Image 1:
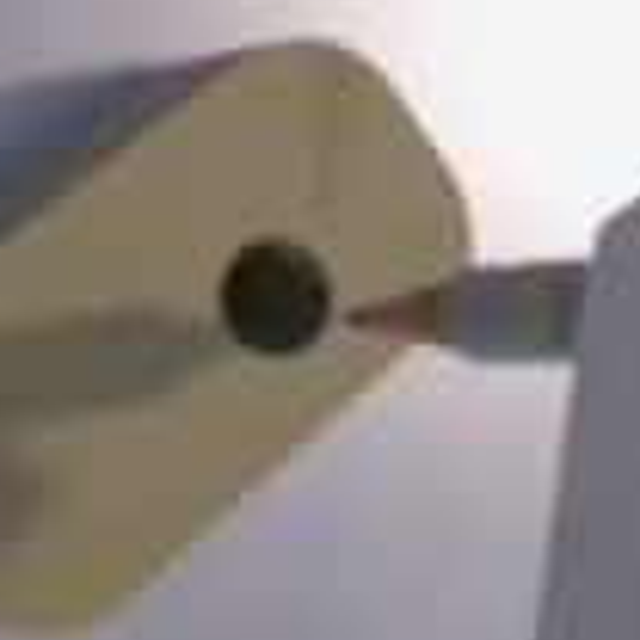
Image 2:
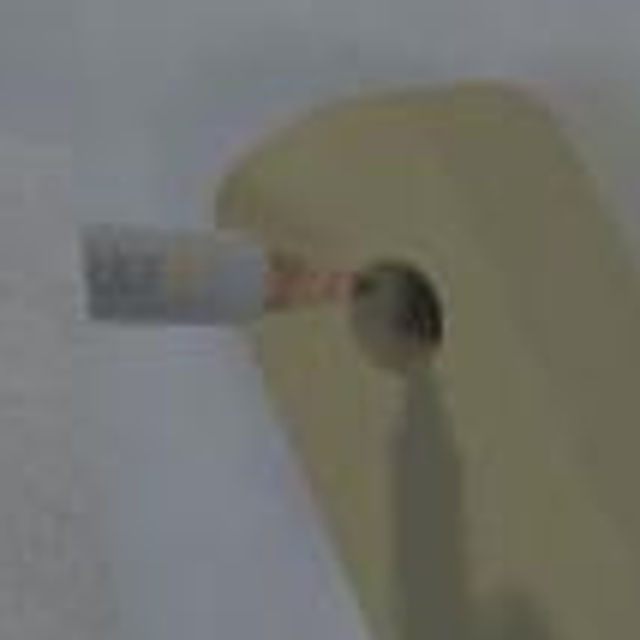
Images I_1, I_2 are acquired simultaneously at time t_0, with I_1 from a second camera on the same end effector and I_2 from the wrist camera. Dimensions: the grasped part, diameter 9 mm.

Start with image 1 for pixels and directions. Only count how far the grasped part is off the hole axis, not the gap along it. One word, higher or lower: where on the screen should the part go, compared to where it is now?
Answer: higher
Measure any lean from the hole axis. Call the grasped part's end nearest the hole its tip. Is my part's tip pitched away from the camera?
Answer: No.
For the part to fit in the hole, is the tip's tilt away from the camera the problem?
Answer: No
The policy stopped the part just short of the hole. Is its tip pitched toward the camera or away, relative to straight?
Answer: Its tip is pitched toward the camera.
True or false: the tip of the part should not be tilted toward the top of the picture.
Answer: False
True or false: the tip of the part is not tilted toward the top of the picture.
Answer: True
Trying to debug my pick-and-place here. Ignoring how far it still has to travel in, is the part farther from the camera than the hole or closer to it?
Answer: Farther
